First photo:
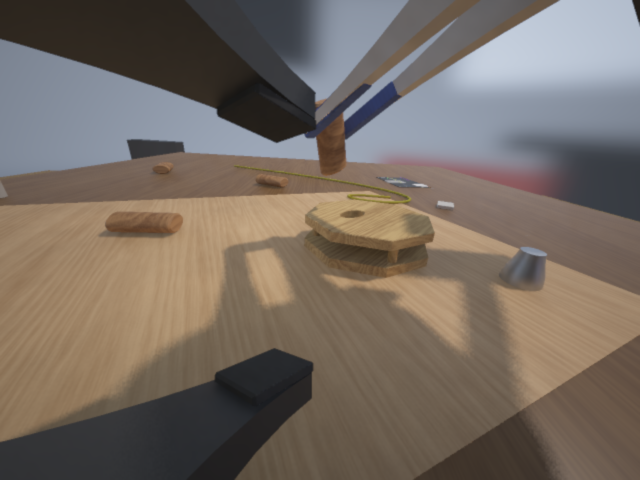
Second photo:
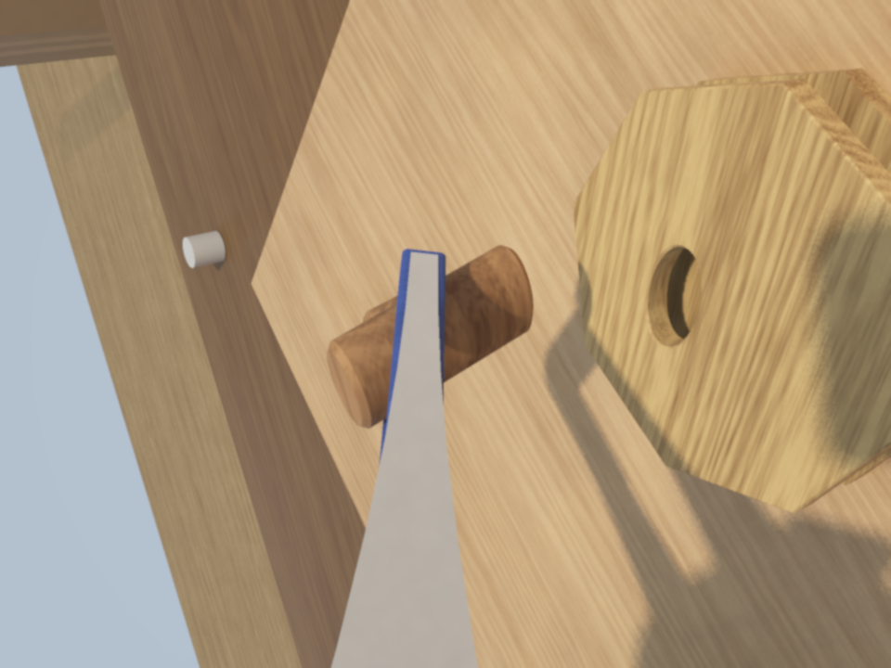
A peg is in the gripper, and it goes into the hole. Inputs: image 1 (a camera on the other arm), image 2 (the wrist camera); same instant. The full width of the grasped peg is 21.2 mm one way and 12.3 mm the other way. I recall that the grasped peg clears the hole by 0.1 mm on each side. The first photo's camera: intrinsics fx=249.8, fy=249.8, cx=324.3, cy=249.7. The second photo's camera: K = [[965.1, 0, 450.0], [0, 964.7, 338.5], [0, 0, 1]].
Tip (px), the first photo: (334, 169)
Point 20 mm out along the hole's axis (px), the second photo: (593, 324)
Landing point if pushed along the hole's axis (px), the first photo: (331, 208)
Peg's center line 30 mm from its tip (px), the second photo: (383, 366)
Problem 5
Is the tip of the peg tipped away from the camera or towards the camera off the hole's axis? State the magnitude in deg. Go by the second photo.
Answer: Towards, 11°
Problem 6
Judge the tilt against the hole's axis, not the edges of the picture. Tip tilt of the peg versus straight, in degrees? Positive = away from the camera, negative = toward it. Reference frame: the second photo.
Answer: -11°
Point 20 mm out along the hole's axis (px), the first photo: (355, 181)
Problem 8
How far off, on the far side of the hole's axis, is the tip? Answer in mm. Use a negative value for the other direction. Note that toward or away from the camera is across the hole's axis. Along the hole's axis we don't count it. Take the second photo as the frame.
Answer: +13
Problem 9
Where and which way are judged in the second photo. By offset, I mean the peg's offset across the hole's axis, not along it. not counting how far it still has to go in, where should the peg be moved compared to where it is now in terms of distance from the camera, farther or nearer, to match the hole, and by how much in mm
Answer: nearer, 13 mm
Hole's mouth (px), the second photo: (672, 298)
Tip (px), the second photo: (516, 287)
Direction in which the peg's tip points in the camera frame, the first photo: [0.12, 0.77, 0.62]
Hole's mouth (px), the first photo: (352, 213)
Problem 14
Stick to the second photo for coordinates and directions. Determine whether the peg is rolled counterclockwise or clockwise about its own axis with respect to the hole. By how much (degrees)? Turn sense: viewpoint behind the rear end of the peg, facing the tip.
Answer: Clockwise, 3°
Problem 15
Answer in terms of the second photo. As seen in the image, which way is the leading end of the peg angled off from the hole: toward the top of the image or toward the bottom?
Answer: top
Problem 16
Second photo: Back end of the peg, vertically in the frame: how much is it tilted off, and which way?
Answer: 13°, down
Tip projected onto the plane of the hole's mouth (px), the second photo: (613, 259)
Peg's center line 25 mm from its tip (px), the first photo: (329, 126)
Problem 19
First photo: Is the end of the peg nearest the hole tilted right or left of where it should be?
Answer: right
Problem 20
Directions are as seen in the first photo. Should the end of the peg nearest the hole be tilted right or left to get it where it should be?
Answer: left
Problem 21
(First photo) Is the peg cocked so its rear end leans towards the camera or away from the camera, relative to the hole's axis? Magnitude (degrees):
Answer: Towards, 15°
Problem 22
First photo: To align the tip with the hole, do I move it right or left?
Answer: Right
